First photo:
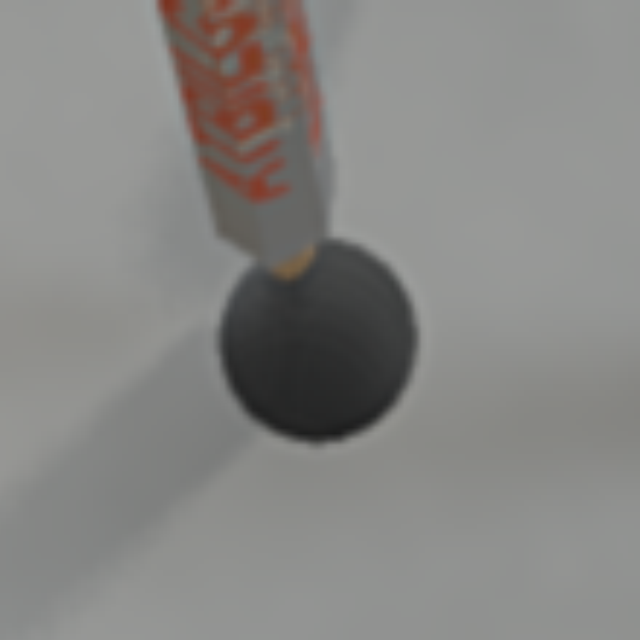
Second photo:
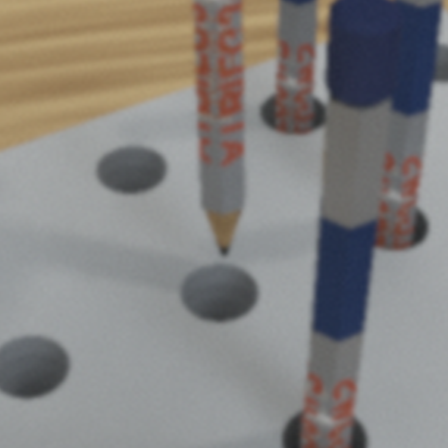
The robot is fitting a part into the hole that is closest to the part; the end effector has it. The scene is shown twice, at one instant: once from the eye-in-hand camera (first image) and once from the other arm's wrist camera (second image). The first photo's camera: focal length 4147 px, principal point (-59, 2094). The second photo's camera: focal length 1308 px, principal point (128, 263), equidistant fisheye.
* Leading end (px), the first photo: (292, 276)
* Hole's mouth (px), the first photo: (318, 340)
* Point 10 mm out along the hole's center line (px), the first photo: (331, 289)
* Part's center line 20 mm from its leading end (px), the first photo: (260, 132)
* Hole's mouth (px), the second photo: (219, 292)
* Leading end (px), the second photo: (224, 256)
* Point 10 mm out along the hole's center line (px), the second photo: (219, 249)
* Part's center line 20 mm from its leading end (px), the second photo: (221, 148)
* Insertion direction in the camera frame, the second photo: [0.05, 0.69, 0.72]
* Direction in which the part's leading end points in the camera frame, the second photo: [0.06, 0.81, 0.58]
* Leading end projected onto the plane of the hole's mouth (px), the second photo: (224, 278)
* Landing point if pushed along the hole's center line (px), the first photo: (286, 304)

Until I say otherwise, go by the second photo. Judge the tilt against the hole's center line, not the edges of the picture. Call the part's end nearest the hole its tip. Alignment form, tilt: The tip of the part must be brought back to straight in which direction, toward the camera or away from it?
The tip must be brought back 11° away from the camera.

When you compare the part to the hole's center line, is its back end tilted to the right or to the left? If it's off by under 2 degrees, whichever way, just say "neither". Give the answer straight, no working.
neither

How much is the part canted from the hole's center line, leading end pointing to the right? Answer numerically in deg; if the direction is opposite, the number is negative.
1

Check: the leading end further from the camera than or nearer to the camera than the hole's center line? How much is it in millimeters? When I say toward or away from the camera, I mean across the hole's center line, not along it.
3.0 mm further

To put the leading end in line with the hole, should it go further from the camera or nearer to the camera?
Nearer

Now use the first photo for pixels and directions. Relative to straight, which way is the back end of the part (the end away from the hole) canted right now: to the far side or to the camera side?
Far side

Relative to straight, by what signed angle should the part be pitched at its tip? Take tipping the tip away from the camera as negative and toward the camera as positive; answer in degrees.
-3°
